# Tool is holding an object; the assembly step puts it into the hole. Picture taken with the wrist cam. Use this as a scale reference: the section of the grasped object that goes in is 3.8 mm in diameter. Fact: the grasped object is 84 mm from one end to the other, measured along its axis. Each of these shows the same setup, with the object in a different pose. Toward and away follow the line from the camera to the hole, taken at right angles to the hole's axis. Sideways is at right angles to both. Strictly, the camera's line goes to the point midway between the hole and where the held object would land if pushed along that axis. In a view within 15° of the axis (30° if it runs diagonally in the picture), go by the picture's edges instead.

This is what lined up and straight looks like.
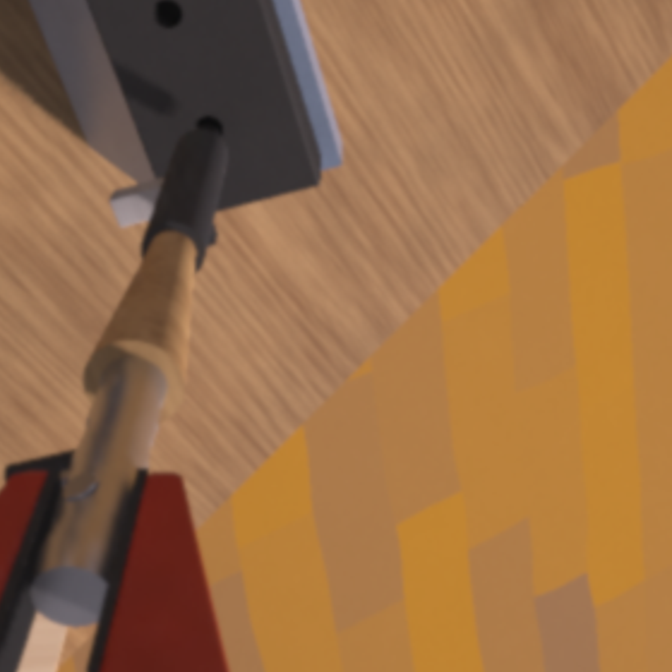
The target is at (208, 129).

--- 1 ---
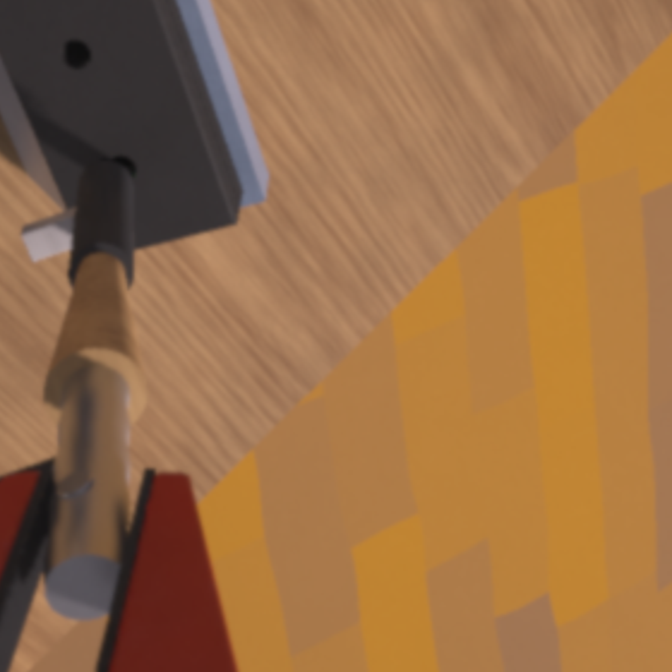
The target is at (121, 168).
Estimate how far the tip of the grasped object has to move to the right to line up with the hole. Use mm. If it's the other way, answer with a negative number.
2

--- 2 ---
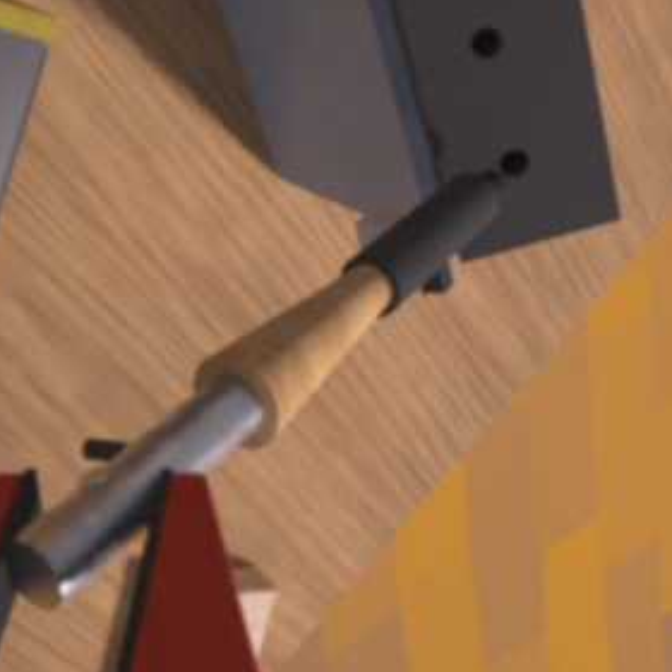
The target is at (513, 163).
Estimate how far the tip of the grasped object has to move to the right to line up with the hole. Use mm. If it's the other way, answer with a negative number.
4

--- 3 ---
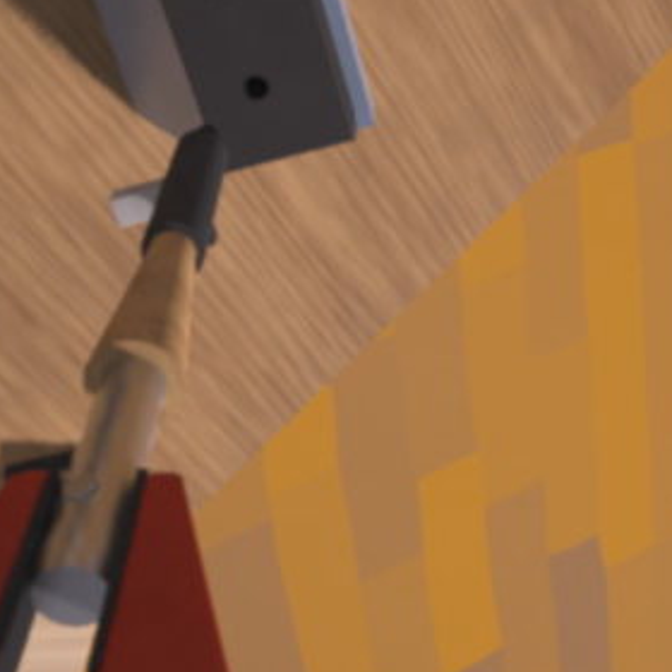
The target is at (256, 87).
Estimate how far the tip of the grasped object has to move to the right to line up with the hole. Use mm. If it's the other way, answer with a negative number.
5

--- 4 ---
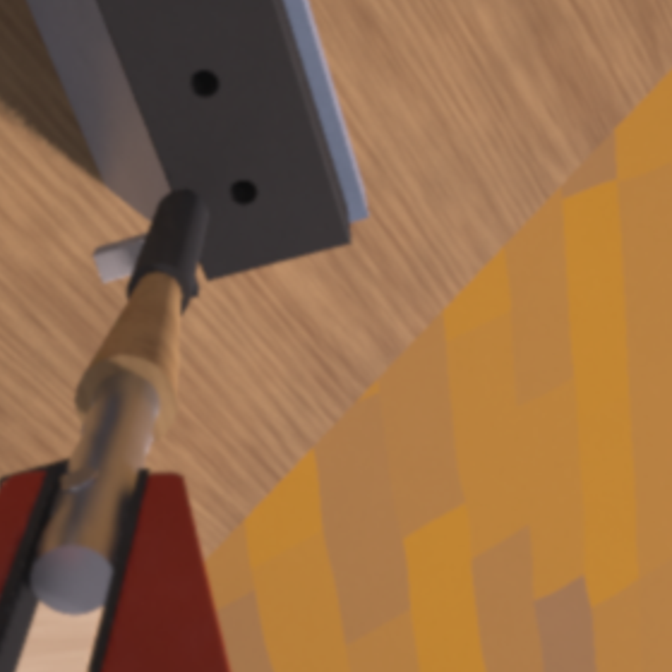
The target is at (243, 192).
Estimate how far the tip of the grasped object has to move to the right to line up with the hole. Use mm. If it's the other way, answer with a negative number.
8

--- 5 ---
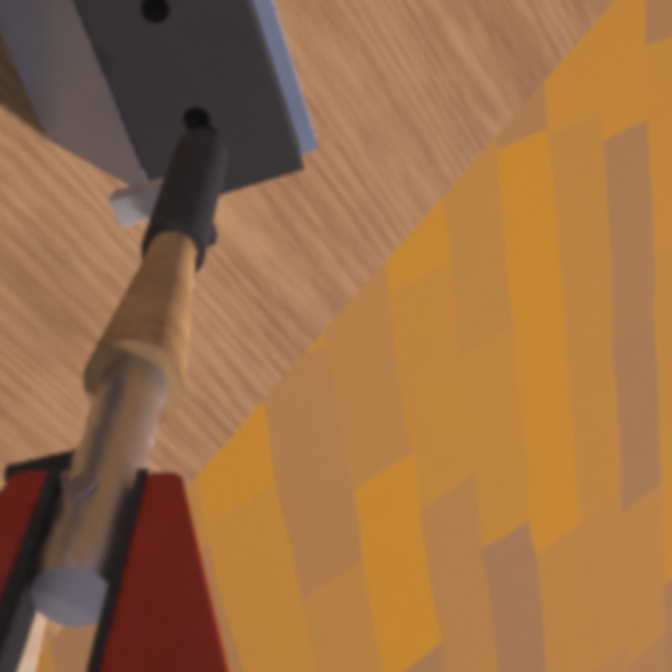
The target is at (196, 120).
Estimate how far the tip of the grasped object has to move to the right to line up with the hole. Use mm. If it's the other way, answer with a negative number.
-1

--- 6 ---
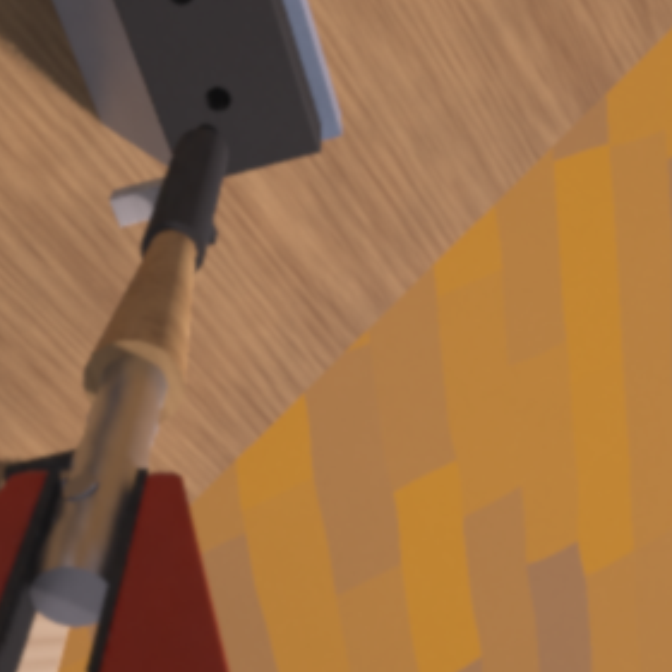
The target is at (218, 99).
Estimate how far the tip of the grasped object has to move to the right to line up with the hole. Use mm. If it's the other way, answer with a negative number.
0
